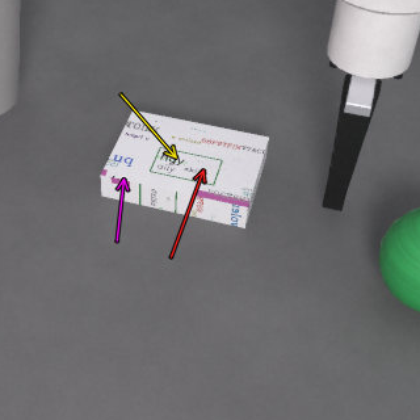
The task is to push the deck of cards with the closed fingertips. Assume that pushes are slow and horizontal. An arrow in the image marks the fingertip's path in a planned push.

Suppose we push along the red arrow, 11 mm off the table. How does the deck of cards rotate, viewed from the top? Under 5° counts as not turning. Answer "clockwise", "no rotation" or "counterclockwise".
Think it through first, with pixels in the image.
The push goes from (171, 257) to (203, 170).
In the image, it goes mostly up.
The center of mass is at (186, 166).
The push's line passes right of the center of mass.
Pushing up, right of the center of mass, turns it counterclockwise.
Answer: counterclockwise
